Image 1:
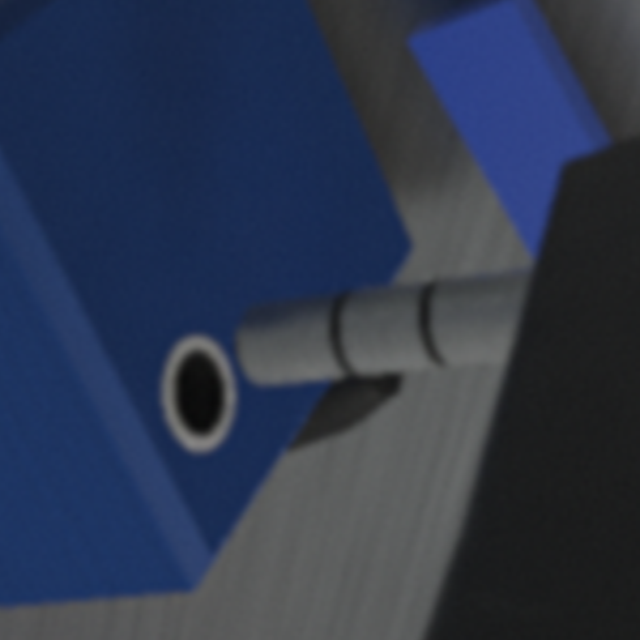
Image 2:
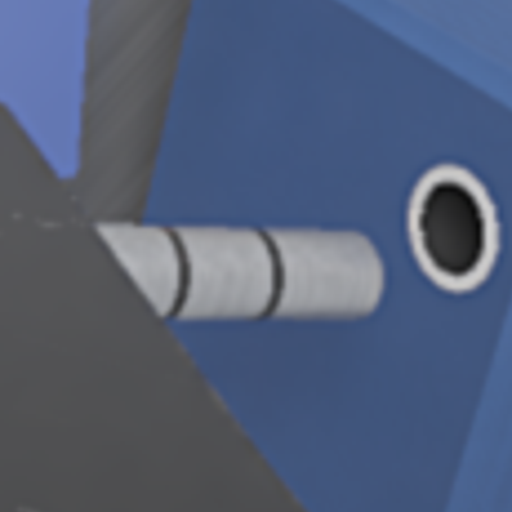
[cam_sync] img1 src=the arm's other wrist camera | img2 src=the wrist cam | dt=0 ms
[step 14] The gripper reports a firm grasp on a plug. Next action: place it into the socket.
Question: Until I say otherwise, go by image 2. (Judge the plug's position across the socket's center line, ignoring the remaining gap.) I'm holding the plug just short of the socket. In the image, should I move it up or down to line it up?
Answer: up

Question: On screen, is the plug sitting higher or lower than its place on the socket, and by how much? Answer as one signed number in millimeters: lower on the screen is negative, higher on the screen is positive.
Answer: -3.1 mm

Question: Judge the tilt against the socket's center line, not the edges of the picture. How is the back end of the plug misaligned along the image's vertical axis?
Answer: Tilted up

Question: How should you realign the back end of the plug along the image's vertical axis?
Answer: Tilt it down

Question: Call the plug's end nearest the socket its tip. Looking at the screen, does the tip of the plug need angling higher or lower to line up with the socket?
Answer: Higher

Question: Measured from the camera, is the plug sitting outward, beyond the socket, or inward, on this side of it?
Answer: Outward
